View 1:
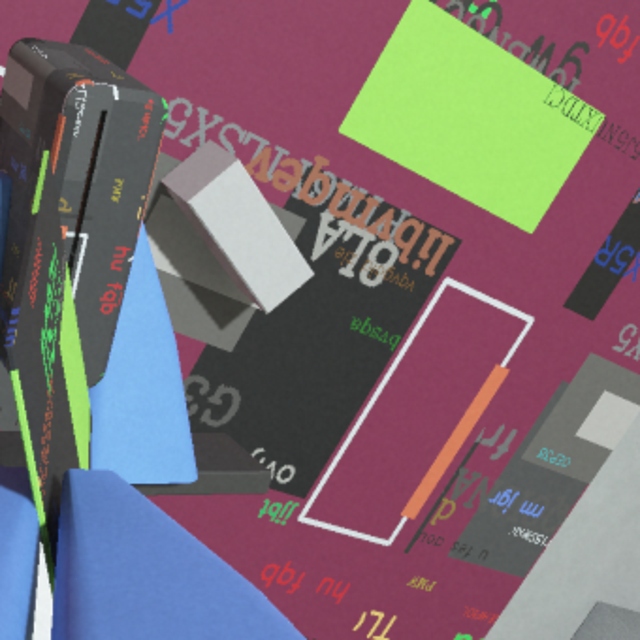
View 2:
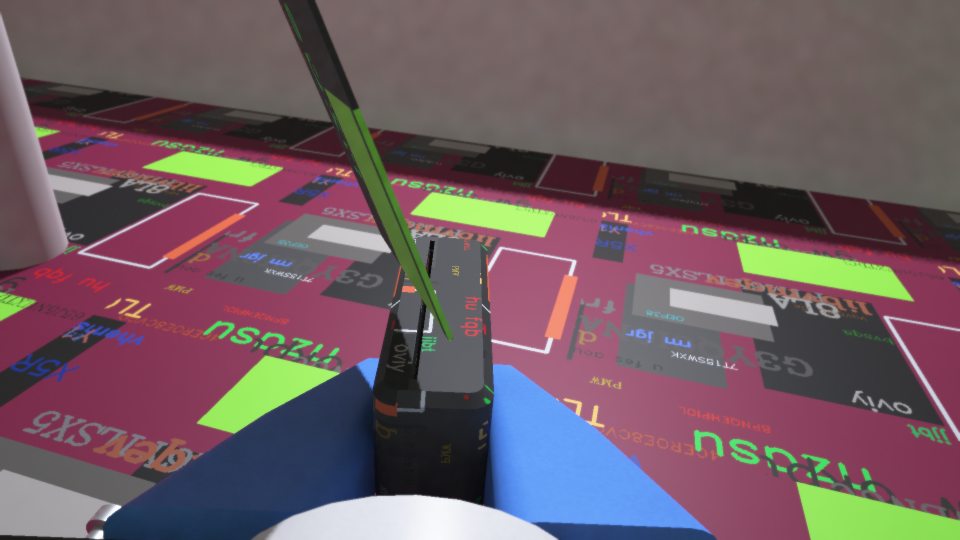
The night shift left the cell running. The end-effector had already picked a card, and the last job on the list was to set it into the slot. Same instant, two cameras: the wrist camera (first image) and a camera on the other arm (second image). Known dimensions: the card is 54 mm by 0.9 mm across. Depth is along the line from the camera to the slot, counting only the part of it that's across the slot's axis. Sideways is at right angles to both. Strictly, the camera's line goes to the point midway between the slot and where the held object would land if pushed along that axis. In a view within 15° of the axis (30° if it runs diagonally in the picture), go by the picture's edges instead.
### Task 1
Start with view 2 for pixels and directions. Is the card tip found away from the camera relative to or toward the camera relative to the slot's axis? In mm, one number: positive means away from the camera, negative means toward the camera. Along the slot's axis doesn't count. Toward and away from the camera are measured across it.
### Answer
-6

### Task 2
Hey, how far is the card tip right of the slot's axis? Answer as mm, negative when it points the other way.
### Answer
-3

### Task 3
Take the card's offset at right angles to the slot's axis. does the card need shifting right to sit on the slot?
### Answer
yes

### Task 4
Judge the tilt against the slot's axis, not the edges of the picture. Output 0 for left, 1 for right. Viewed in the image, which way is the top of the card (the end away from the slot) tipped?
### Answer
0

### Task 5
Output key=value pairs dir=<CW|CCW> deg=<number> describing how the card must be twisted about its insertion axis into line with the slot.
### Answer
dir=CW deg=20

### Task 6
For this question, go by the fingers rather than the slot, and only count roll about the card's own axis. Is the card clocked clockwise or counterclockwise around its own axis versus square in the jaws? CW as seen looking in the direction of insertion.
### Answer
counterclockwise
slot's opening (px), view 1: [74, 247]
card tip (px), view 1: [69, 290]
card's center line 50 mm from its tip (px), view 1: [59, 413]
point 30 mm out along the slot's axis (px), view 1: [133, 314]
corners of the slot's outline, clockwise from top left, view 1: [100, 115], [106, 116], [50, 367], [45, 367]
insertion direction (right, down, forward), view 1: [-0.36, -0.43, 0.83]
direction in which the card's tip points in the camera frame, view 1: [-0.01, -0.39, 0.92]
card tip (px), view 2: [410, 277]
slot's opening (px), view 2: [424, 296]
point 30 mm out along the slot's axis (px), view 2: [428, 159]
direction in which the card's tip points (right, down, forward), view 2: [0.30, 0.84, 0.46]
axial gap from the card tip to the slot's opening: 8 mm
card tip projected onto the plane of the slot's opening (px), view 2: [410, 310]
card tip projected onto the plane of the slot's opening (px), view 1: [56, 273]

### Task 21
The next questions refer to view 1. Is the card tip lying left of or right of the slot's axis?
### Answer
left

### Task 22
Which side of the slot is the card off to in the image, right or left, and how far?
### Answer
Left, 6 mm
